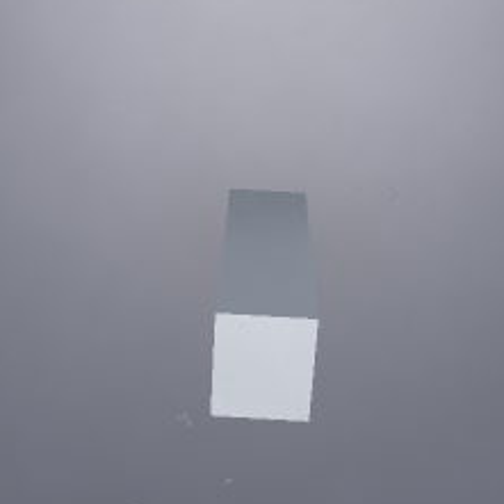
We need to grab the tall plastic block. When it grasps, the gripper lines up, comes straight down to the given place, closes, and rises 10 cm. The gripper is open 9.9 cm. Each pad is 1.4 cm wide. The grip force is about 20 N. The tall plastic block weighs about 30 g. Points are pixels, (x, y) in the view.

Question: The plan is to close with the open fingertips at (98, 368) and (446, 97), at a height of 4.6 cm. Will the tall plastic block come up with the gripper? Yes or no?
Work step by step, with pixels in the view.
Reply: Way in: clear.
The fingers overlap it by 2.5 cm from their tips.
They meet a corner or a slope.
That's too steep for friction to hold.
Answer: No
